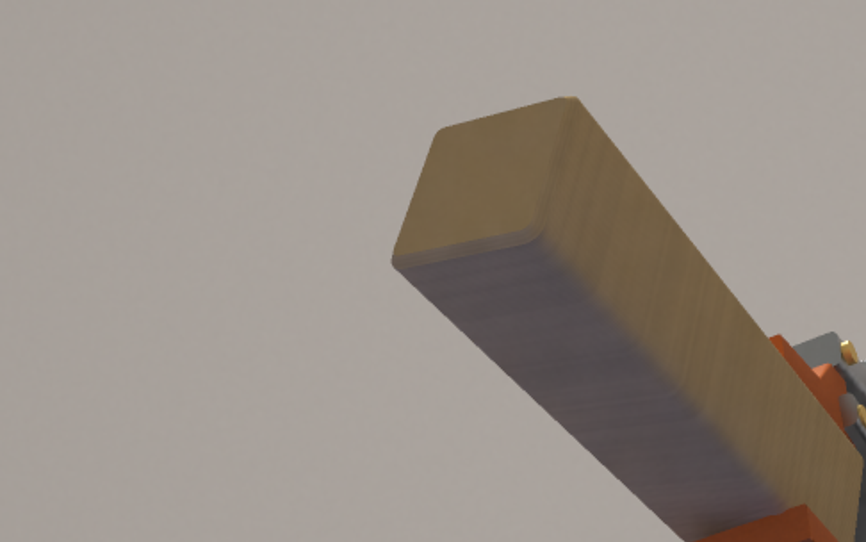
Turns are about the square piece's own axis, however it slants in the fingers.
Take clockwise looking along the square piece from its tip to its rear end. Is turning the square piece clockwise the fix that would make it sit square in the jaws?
no

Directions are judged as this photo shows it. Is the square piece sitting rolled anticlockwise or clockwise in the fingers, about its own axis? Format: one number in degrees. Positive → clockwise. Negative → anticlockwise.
15.8

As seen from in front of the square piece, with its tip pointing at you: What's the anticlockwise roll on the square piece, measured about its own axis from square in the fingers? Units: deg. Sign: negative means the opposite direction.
-15.8
